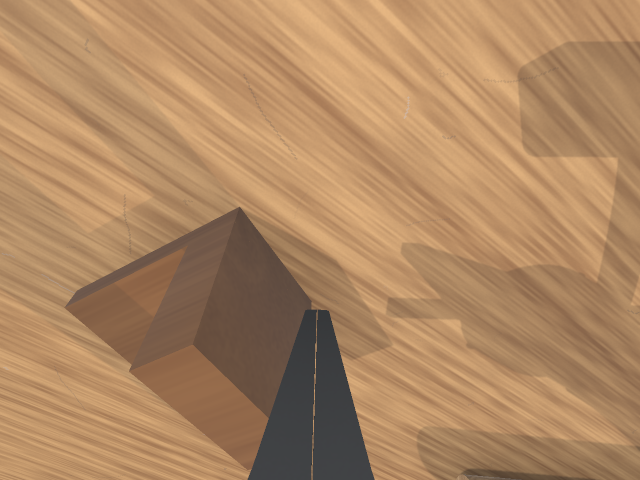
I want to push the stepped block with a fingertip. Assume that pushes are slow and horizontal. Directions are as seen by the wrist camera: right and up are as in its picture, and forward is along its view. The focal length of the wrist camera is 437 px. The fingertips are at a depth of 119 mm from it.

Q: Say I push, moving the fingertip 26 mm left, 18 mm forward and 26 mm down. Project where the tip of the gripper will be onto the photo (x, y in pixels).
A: [235, 388]

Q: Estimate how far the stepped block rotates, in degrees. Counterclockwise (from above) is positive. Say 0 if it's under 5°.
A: 0
